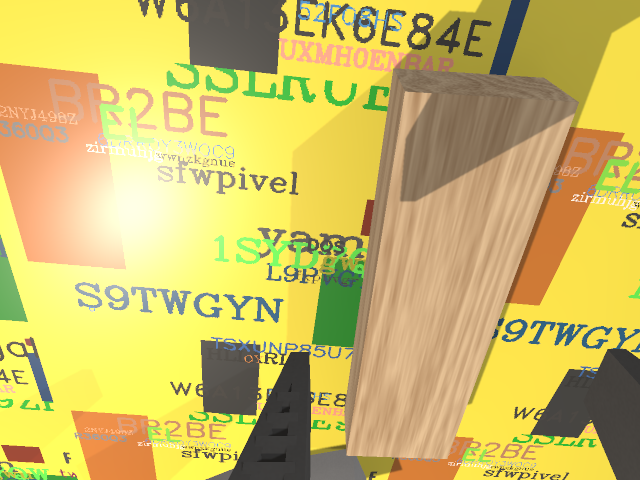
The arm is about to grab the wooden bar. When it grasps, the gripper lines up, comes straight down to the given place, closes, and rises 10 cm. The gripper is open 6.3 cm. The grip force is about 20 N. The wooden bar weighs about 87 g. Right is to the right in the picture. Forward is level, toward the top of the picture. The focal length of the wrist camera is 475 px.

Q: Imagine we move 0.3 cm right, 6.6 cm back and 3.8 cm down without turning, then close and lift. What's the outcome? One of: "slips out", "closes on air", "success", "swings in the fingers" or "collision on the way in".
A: closes on air

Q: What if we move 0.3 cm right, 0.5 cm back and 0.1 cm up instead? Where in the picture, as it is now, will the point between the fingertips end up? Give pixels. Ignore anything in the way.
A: [461, 397]

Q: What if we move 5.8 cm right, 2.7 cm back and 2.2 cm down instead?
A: [619, 376]

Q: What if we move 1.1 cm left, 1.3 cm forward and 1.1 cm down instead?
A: [399, 301]

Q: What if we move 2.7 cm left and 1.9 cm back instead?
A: [330, 429]

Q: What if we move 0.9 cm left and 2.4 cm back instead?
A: [399, 442]

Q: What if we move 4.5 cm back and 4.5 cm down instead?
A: [402, 362]
